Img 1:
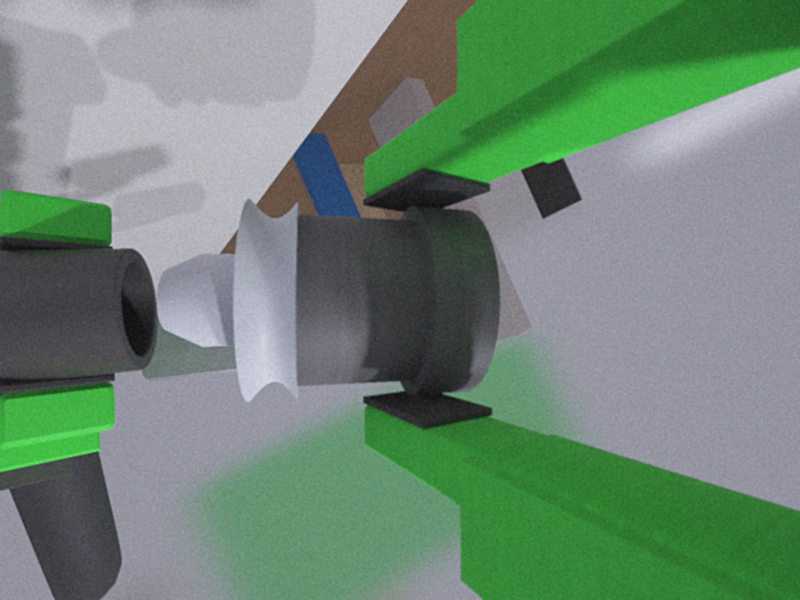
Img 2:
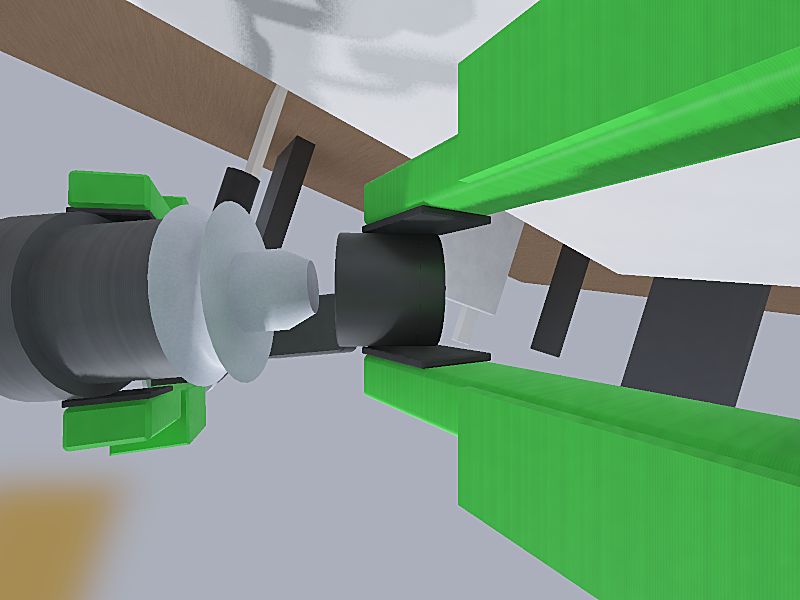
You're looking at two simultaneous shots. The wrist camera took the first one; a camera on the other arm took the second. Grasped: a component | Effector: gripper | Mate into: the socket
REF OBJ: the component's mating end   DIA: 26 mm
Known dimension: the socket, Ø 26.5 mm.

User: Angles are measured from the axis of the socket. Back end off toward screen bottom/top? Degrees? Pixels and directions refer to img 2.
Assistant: Toward screen bottom, 5°
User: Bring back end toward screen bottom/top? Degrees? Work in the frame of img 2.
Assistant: Toward screen top, 5°
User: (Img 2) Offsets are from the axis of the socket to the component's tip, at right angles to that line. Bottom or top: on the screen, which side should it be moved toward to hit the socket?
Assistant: bottom
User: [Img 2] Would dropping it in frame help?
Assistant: Yes
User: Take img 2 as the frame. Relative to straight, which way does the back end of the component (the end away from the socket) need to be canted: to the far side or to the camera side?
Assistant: Camera side
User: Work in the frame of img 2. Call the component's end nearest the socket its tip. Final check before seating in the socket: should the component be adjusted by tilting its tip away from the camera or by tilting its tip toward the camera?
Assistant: It should be adjusted by tilting its tip 4° away from the camera.
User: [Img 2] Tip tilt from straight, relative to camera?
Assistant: 4° toward the camera.
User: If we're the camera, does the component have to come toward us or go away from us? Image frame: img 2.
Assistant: toward us
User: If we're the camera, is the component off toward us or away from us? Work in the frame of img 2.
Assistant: away from us
